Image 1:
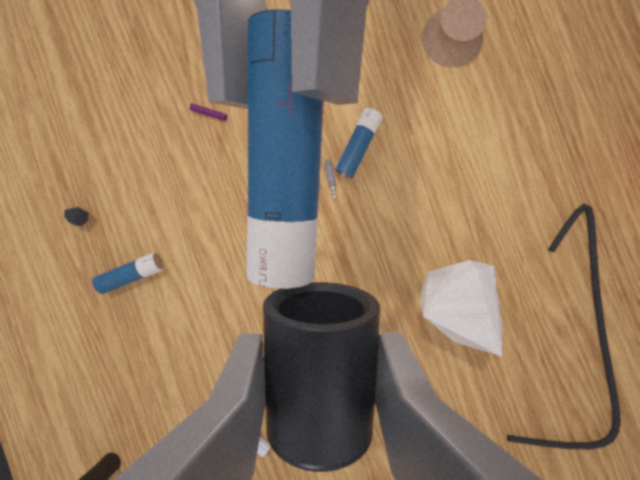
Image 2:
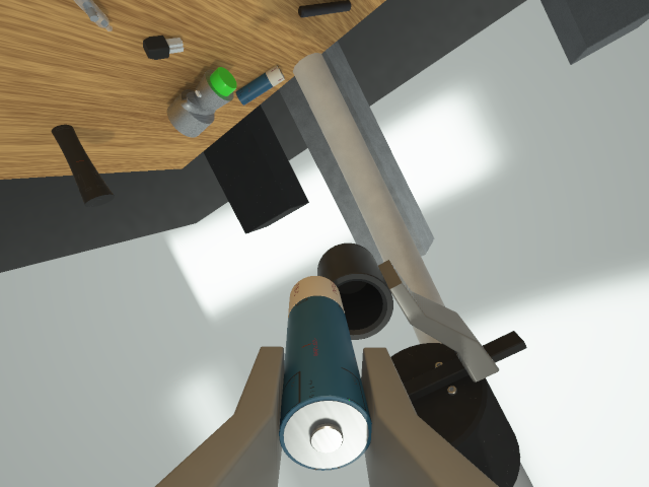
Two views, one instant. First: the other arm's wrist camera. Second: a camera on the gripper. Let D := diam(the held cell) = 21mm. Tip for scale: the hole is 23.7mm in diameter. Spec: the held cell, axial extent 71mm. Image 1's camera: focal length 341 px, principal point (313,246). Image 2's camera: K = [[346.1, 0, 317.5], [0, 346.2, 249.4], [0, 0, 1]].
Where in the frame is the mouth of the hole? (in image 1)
(321,301)

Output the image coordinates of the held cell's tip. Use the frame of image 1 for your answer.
(281,277)

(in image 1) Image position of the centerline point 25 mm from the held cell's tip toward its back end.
(283,196)

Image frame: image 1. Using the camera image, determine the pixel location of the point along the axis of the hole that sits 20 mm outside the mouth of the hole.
(322,230)

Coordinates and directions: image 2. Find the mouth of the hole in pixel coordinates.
(356,307)

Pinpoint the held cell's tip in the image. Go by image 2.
(314,298)

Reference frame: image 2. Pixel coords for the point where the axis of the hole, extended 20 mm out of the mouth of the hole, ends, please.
(362,333)

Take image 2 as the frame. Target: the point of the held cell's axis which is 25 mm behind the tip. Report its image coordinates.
(317,330)

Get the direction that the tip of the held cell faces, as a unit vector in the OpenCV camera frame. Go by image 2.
[-0.04, -0.30, 0.95]

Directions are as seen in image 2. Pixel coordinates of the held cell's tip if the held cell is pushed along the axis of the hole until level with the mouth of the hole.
(314,296)

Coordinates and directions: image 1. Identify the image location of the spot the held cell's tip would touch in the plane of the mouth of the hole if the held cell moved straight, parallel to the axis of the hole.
(281,283)

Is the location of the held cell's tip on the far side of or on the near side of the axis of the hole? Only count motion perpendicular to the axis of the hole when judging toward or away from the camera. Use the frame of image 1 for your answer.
Far side

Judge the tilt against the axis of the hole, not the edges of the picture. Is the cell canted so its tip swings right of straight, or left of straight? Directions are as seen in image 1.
Left

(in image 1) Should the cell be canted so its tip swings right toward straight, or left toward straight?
Right
